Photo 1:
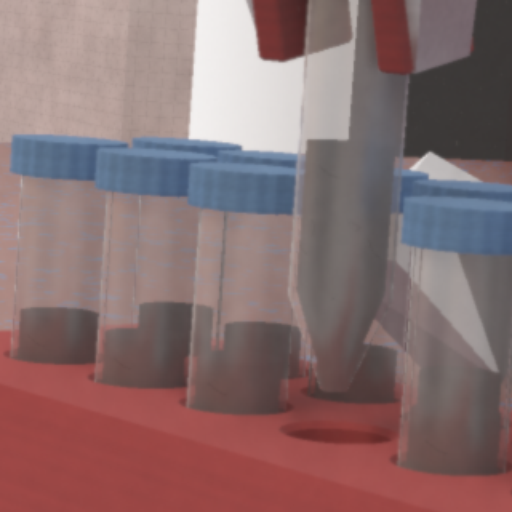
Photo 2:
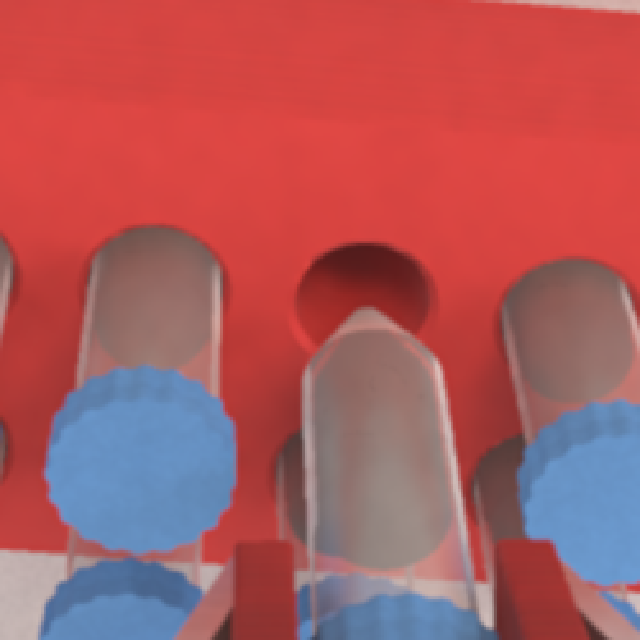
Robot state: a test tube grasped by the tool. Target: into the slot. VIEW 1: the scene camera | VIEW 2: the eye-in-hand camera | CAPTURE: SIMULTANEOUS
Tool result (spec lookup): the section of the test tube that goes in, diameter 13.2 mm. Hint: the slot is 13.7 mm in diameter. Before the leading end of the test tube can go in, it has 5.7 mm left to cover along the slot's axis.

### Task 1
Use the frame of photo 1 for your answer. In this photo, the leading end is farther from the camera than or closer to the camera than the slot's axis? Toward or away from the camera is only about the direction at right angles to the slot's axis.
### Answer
closer
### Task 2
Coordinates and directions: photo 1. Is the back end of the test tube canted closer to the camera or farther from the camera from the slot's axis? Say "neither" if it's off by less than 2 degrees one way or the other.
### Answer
neither
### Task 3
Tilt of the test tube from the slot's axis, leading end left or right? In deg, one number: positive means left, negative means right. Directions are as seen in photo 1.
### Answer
0
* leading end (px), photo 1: [333, 390]
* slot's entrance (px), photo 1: [339, 432]
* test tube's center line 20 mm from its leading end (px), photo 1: [344, 235]
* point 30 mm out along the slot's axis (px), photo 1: [356, 201]
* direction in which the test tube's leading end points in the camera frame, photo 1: [-0.08, 0.99, 0.08]
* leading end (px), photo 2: [366, 322]
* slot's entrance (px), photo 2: [362, 306]
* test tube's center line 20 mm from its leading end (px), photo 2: [377, 438]
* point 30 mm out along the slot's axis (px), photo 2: [379, 481]
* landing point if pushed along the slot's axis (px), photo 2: [363, 293]
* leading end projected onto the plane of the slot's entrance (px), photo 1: [330, 433]
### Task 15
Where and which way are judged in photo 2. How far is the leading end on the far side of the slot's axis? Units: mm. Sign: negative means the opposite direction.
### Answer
-1.6
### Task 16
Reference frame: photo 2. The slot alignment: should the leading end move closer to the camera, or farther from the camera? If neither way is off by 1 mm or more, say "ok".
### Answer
farther
